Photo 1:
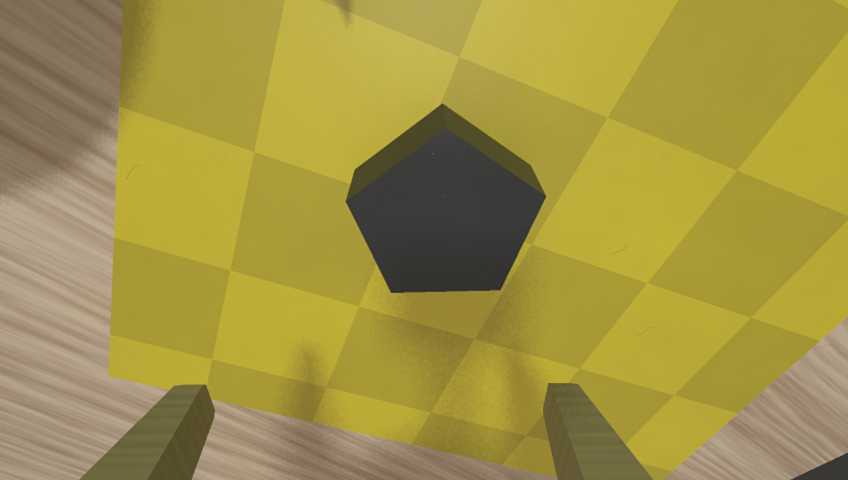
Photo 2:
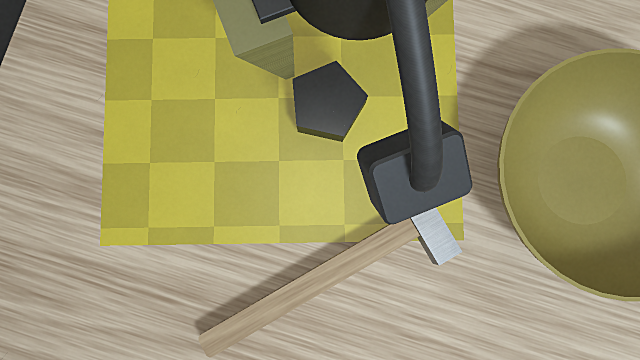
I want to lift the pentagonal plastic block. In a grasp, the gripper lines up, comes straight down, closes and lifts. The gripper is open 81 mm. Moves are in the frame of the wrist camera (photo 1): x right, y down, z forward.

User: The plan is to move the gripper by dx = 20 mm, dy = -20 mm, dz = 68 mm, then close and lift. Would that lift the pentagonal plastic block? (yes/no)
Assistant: no

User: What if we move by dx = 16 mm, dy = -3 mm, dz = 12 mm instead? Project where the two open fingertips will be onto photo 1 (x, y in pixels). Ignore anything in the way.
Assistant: (289, 369) and (592, 368)

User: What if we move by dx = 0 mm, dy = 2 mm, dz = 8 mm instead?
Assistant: (224, 395) and (537, 394)
